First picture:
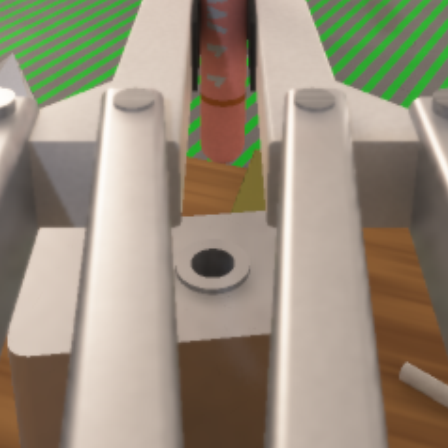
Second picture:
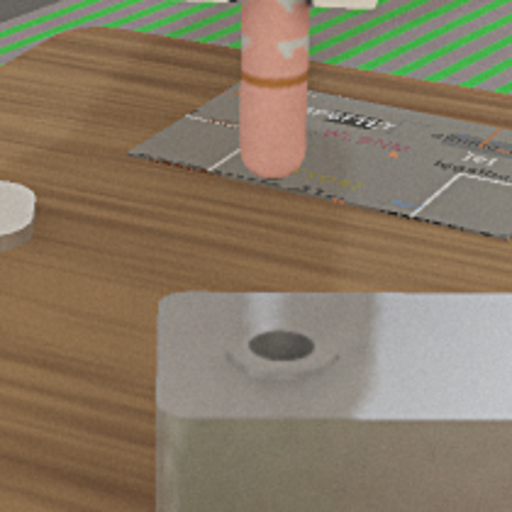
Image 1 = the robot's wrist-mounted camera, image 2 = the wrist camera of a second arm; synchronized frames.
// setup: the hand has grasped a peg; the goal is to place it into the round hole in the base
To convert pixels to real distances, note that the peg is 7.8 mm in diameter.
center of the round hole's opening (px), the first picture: (212, 263)
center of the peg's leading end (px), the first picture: (222, 159)
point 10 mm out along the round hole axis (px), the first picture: (212, 219)
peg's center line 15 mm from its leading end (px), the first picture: (223, 84)
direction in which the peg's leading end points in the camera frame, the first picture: [-0.01, 0.93, 0.37]
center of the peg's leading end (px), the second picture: (272, 177)
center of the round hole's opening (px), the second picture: (281, 345)
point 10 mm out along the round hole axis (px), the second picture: (284, 273)
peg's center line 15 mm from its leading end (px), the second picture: (274, 58)
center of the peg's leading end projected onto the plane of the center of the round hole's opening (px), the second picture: (267, 344)
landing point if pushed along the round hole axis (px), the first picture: (222, 263)
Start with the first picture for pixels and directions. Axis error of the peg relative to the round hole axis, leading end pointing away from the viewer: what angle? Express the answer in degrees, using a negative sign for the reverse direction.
-0.6
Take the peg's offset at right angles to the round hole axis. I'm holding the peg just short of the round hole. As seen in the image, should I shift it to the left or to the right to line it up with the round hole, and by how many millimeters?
To the left, 1.8 mm
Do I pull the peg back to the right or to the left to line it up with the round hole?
left
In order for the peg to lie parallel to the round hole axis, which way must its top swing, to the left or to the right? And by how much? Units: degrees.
left, 0.6°
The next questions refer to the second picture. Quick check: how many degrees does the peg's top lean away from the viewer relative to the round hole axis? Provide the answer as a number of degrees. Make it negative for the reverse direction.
-0.6
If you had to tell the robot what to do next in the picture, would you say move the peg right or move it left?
I'd say move it right.
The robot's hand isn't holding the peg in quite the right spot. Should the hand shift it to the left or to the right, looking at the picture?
It should shift it to the right.
